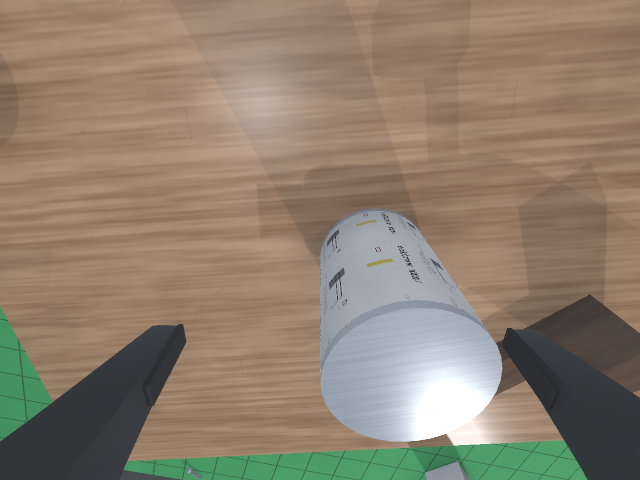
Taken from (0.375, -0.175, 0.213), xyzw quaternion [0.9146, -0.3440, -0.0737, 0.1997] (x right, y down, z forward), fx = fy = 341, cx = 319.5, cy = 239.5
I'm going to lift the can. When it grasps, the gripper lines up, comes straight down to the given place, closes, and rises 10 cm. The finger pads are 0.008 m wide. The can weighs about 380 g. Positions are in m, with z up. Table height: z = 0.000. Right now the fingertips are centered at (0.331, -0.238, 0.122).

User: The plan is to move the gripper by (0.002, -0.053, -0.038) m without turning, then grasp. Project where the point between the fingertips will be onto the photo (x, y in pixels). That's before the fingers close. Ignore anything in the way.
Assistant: (412, 345)

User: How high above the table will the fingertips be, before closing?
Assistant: 0.084 m

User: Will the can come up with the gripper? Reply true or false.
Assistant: true

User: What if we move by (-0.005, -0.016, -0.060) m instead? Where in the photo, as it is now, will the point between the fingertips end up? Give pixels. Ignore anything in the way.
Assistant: (349, 281)

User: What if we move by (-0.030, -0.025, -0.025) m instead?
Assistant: (325, 364)

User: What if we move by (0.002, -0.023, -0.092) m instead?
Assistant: (361, 253)
